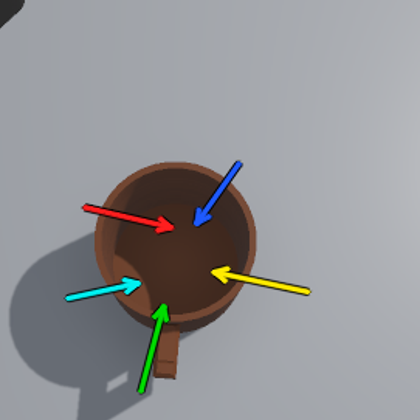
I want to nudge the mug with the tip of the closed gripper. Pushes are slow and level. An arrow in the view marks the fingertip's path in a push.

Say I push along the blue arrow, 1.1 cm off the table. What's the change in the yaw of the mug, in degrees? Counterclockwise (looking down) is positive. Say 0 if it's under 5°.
0
